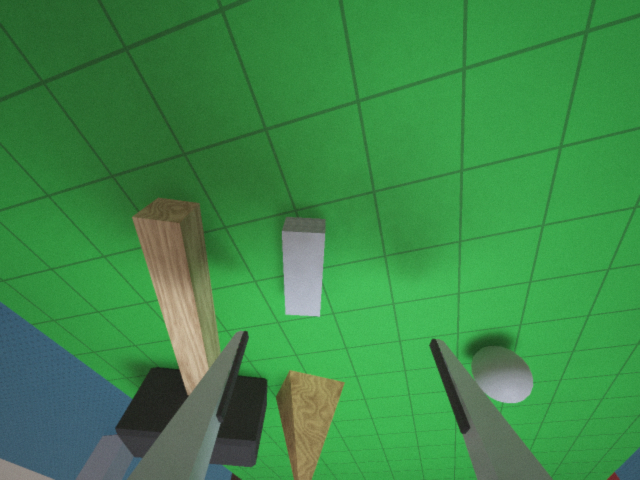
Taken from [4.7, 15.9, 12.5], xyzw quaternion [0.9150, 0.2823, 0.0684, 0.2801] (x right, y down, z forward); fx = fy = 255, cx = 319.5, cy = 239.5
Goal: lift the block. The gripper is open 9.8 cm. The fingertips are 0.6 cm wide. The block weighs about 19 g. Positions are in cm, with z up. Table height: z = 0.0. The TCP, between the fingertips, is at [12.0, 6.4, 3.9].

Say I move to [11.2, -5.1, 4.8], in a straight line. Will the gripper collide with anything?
No

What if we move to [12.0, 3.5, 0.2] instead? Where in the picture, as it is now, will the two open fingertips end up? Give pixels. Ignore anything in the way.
[245, 310] and [383, 315]

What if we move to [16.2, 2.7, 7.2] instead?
[273, 449] and [453, 458]

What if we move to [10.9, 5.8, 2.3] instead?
[234, 307] and [400, 314]

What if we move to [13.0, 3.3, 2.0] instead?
[250, 339] and [396, 345]

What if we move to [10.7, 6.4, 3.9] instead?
[226, 324] and [412, 332]

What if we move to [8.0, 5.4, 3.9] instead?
[171, 314] and [361, 322]

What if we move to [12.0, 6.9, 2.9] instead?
[257, 314] and [431, 321]
